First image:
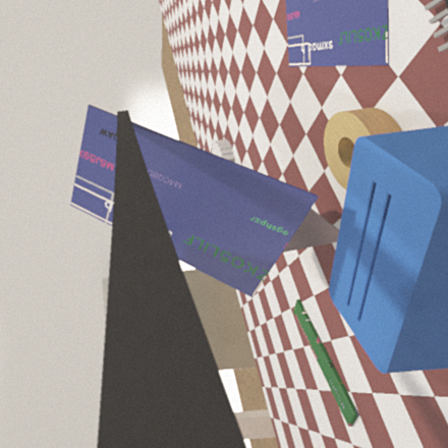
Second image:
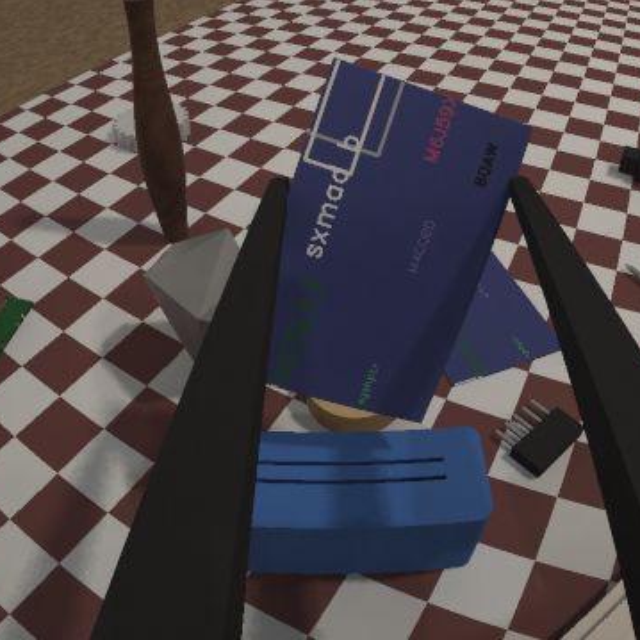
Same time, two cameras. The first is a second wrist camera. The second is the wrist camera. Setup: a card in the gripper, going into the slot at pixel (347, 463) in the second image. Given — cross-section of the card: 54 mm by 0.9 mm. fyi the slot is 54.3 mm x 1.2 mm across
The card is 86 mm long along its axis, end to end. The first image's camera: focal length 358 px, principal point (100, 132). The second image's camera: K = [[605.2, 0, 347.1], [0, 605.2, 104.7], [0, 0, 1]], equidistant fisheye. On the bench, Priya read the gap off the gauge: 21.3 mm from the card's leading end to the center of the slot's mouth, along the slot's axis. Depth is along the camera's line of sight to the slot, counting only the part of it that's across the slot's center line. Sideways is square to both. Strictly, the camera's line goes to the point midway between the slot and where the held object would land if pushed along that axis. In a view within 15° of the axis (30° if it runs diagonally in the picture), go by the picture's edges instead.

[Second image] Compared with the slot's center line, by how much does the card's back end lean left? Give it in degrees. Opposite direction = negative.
-19
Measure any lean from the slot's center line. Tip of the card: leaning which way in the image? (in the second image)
Left
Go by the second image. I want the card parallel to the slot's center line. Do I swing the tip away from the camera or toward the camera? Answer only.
Away
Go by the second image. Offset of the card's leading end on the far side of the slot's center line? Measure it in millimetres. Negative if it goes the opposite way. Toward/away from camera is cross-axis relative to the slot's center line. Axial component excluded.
7.8
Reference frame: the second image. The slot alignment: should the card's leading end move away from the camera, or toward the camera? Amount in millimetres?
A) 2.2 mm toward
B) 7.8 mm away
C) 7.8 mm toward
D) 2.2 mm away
C
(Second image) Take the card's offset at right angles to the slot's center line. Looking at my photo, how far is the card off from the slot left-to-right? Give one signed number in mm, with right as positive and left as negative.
-5.3 mm
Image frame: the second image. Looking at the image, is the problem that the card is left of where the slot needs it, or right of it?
It's left of it.
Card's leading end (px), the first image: (282, 252)
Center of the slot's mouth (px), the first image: (359, 250)
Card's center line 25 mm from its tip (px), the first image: (214, 221)
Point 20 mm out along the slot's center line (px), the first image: (297, 256)
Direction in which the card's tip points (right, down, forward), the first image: [0.88, 0.37, -0.31]
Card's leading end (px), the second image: (327, 401)
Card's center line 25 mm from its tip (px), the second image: (357, 319)
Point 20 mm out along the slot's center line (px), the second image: (347, 426)
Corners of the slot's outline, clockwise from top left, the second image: (256, 460), (439, 457), (439, 460), (255, 463)
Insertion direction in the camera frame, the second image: [0.00, 0.89, 0.45]
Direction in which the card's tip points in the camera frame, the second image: [-0.32, 0.95, -0.01]
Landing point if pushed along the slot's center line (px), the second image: (328, 441)
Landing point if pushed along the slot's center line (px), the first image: (343, 245)
